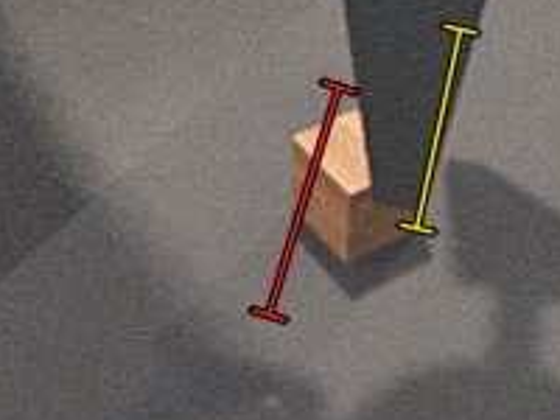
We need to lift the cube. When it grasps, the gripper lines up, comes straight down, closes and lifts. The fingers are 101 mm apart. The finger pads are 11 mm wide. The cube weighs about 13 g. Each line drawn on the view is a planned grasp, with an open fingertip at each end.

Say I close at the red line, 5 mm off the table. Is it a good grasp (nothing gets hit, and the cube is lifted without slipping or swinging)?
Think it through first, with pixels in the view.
Open fingertips: (268, 315) and (338, 87)
Way in: clear.
The fingers overlap it by 24 mm from their tips.
They meet a corner or a slope.
That's too steep for friction to hold.
Answer: No
